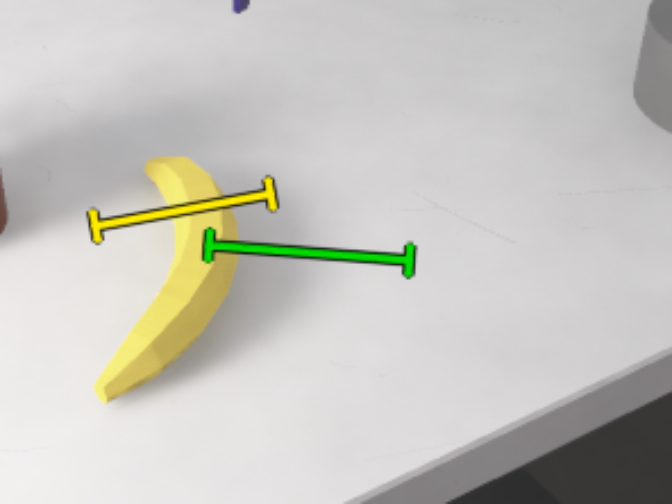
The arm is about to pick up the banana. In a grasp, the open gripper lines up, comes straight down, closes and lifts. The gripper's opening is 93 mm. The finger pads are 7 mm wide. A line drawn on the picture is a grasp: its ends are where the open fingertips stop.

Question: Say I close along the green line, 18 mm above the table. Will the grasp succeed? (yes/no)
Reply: no
